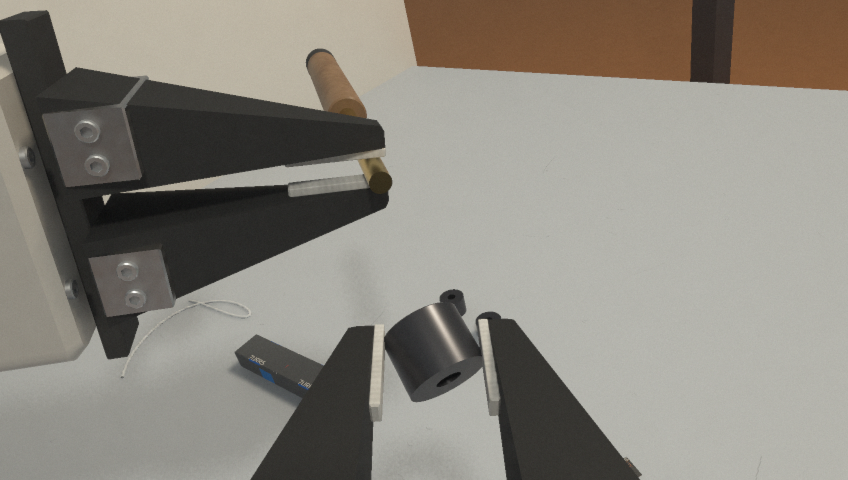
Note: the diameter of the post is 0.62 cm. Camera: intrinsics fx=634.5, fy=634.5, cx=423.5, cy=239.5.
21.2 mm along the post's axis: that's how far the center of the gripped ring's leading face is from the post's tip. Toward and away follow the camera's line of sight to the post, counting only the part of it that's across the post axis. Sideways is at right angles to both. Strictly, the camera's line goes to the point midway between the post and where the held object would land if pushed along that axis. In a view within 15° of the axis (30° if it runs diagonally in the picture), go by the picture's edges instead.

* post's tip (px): [380, 182]
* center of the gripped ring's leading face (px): [419, 325]
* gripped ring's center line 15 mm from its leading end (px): [447, 376]
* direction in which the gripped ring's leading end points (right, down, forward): [-0.46, -0.77, 0.44]
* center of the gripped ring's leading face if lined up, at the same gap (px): [397, 215]
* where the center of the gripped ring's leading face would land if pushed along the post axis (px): [401, 284]

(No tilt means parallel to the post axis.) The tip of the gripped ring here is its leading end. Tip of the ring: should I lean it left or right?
Right.

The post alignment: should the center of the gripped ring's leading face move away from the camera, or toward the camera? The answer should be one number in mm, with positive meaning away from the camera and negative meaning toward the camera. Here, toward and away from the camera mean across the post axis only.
-30.9

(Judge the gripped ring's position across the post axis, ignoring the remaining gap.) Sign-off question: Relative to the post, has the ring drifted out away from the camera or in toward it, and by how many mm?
Out away from the camera, 30.9 mm

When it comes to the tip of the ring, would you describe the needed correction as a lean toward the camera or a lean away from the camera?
Away

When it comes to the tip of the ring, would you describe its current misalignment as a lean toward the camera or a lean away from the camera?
Toward
